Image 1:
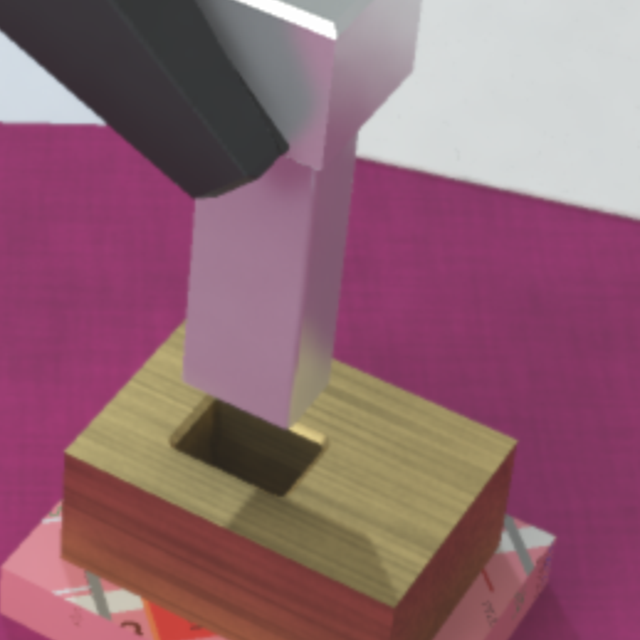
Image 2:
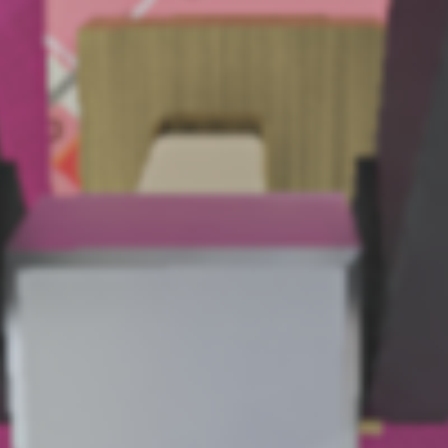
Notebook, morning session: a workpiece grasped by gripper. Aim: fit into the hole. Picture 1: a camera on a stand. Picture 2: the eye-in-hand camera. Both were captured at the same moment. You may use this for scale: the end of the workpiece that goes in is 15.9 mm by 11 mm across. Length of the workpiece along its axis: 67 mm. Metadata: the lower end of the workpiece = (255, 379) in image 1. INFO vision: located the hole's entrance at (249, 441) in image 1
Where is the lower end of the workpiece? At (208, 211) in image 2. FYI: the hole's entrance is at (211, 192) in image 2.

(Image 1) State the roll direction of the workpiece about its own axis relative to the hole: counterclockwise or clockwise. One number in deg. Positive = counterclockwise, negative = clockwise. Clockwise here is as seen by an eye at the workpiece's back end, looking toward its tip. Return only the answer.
0
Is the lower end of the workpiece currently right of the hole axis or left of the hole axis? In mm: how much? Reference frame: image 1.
0 mm
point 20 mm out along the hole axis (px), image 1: (260, 325)
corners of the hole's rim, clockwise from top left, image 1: (217, 391), (326, 441), (282, 494), (172, 442)
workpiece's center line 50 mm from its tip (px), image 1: (286, 64)
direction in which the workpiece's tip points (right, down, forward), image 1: [-0.07, 0.81, 0.59]
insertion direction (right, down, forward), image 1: [-0.07, 0.81, 0.59]
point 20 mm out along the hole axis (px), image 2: (206, 229)
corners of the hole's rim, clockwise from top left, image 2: (159, 121), (262, 120), (261, 262), (161, 262)
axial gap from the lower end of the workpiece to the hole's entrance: 11 mm
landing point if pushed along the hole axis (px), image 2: (211, 192)
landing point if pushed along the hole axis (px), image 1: (249, 442)
